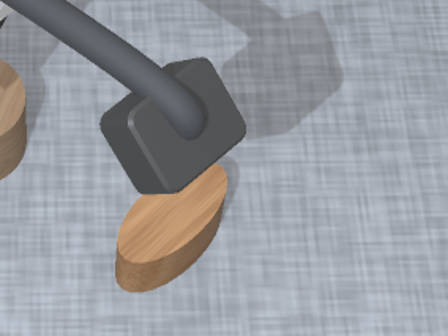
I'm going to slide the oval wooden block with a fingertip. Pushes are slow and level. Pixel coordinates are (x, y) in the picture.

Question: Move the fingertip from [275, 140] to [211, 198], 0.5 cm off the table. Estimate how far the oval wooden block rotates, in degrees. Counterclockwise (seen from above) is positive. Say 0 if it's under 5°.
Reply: 0
